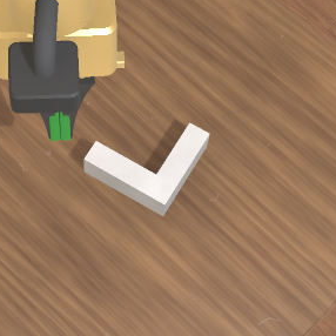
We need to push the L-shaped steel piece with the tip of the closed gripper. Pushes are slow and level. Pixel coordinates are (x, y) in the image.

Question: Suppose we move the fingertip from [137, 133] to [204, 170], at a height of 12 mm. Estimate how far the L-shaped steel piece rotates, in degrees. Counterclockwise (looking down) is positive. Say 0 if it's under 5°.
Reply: -39

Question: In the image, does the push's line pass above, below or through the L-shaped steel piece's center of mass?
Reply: Above it

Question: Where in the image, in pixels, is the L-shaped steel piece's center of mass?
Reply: [151, 171]

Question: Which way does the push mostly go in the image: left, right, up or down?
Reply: right
